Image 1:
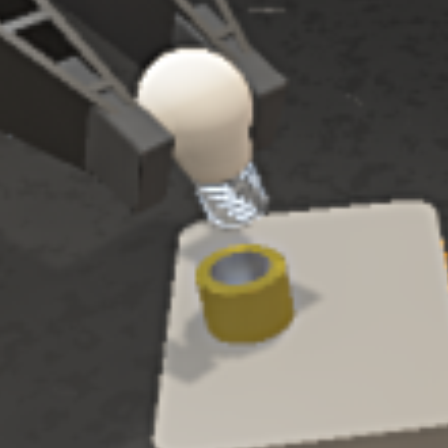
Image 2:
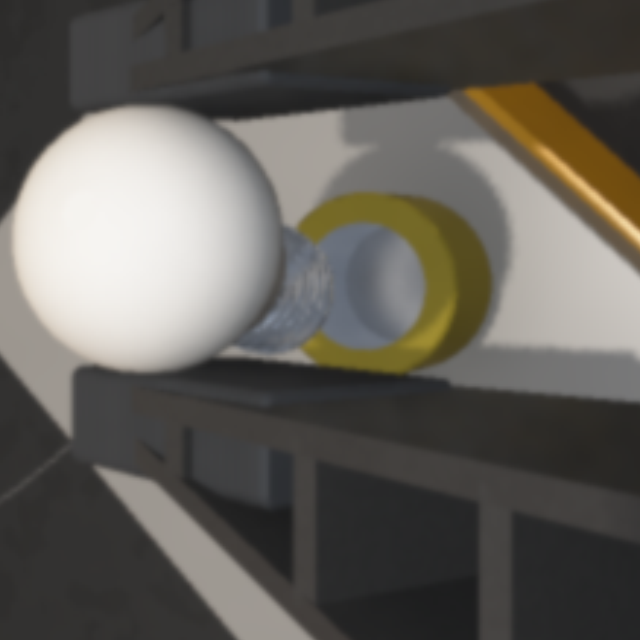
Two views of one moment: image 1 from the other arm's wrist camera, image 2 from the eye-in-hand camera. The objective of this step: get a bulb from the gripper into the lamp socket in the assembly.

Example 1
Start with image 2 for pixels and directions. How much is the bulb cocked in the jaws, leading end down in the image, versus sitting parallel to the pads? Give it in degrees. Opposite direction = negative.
11
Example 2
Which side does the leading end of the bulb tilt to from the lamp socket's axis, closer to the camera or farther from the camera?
farther
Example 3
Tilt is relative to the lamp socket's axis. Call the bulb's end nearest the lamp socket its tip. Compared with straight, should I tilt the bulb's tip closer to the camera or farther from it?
Closer to the camera.
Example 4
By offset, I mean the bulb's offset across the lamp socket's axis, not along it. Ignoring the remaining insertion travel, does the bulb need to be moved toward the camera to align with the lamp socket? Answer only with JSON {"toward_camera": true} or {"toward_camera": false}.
{"toward_camera": true}
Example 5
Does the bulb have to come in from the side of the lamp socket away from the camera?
Yes
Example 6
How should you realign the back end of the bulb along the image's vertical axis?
Tilt it down
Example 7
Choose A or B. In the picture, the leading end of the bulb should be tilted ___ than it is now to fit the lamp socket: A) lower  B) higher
B
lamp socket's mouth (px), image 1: [240, 267]
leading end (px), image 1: [239, 211]
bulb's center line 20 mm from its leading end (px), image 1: [210, 141]
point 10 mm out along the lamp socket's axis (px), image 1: [233, 232]
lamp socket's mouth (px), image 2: [362, 286]
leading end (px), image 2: [274, 292]
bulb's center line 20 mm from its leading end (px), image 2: [192, 257]
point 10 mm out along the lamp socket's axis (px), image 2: [330, 289]
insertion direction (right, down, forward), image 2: [0.50, 0.00, 0.86]
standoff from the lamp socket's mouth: 16.7 mm
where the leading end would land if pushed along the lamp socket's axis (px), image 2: [332, 287]
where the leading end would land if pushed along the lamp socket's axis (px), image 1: [251, 272]
